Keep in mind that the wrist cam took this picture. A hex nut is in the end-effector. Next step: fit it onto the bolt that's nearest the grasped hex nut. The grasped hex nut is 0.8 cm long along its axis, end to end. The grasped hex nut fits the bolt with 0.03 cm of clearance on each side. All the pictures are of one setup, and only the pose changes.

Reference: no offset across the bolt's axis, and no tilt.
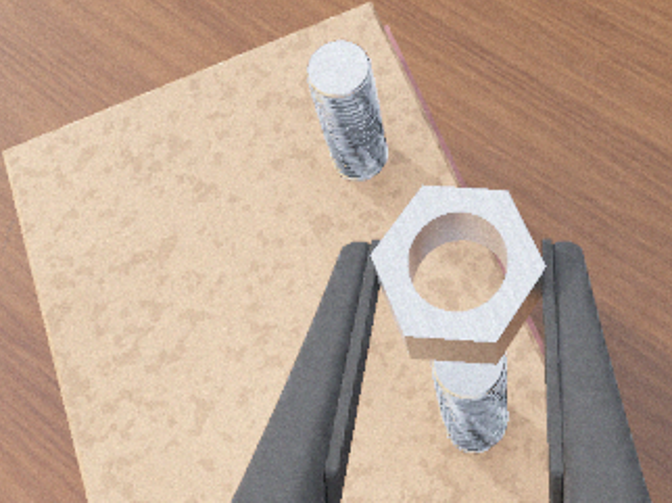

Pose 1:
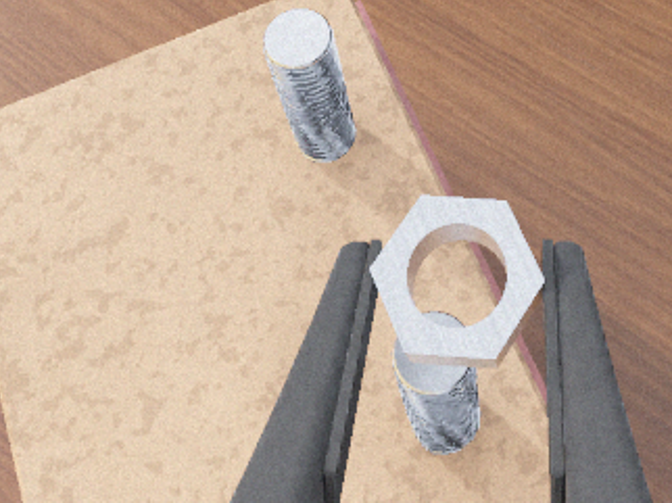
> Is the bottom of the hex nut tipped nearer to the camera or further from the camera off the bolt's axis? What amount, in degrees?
further, 8°
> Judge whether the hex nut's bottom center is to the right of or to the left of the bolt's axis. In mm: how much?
right, 4 mm
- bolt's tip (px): (432, 351)
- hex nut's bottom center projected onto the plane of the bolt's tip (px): (465, 324)

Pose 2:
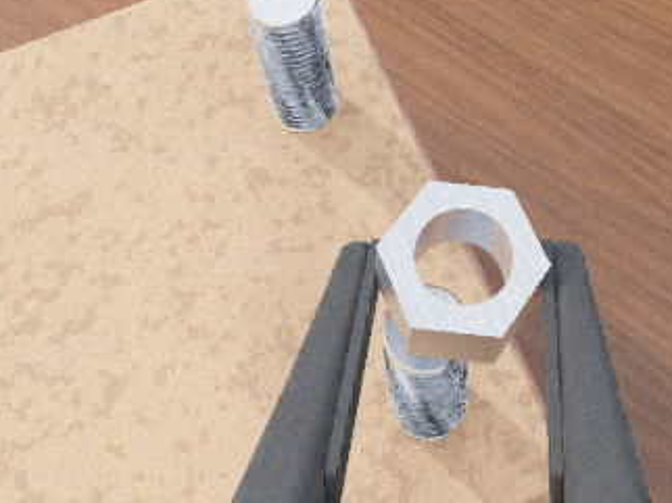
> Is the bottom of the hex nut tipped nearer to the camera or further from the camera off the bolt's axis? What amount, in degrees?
nearer, 3°
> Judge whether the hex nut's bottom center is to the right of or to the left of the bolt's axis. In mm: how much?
right, 4 mm
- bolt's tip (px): (425, 327)
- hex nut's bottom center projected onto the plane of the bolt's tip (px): (457, 294)

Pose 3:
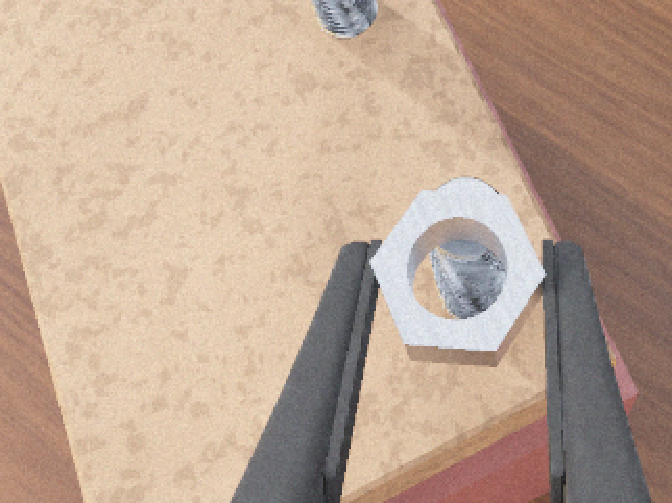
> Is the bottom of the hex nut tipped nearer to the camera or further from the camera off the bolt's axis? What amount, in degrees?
0°
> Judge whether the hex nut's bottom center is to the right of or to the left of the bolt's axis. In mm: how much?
left, 2 mm
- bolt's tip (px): (465, 216)
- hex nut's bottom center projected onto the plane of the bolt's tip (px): (461, 291)

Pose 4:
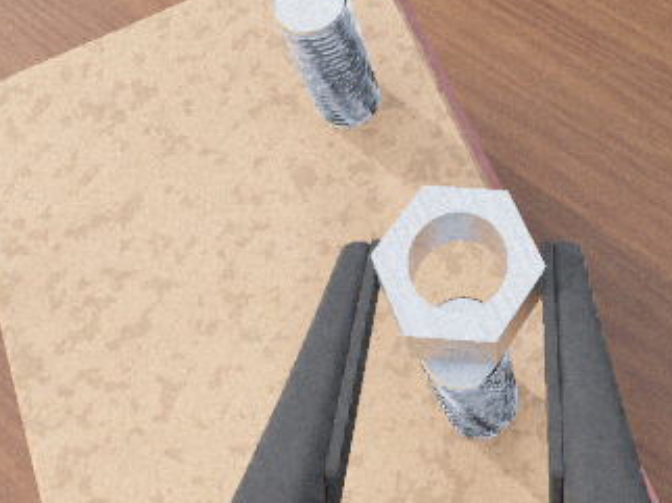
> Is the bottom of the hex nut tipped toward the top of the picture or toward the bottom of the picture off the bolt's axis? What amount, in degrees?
down, 3°
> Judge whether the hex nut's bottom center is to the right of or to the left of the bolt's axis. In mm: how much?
0 mm
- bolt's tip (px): (461, 341)
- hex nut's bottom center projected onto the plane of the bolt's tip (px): (461, 289)
